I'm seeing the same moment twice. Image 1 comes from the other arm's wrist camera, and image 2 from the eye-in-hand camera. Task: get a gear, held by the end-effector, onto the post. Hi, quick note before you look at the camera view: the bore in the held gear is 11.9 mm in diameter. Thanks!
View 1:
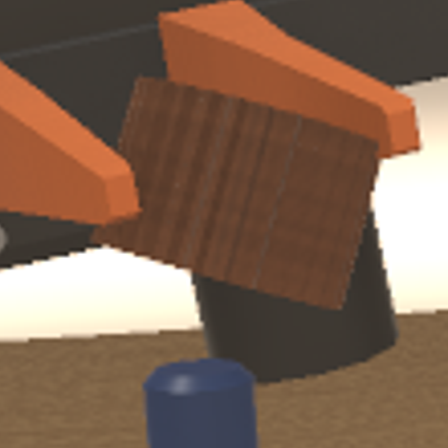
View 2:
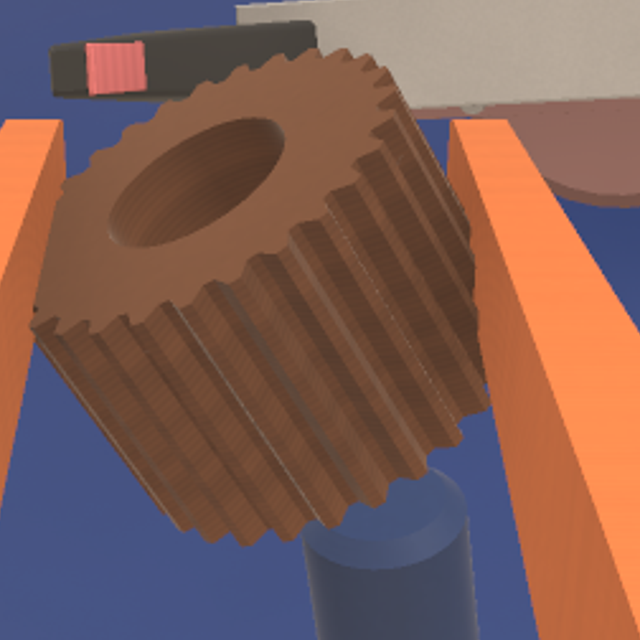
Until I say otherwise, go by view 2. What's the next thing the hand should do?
Tilt the gear's top 20° right and 2° farther from the camera, pivoting on its bottom. Shift the gear 0.3 cm right. Then guide it straight on.
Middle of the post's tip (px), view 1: (197, 367)
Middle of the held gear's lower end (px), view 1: (216, 276)
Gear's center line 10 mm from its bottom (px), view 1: (242, 179)
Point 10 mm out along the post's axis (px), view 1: (190, 269)
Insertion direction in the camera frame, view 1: [0.06, 1.00, 0.03]
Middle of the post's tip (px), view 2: (380, 497)
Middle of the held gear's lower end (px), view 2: (326, 386)
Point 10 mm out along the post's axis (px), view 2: (365, 371)
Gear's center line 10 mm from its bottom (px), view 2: (251, 269)
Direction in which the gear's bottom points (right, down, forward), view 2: [0.47, 0.76, 0.45]
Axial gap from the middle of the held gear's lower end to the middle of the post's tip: 0.9 cm
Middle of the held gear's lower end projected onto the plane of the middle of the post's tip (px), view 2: (342, 500)
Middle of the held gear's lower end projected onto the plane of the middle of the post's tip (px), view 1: (222, 365)
